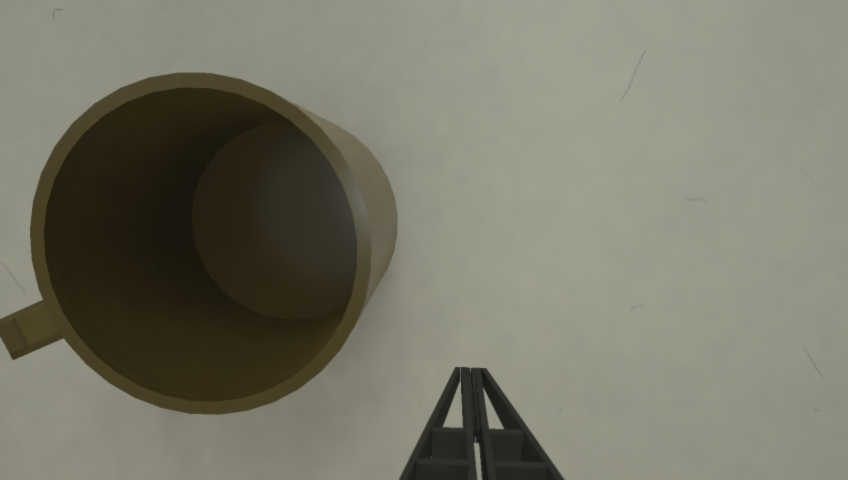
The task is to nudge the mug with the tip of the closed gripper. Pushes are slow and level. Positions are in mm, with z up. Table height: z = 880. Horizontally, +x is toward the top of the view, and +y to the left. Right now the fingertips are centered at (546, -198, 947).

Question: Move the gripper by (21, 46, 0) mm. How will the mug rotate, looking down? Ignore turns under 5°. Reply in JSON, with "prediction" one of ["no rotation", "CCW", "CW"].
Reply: {"prediction": "no rotation"}
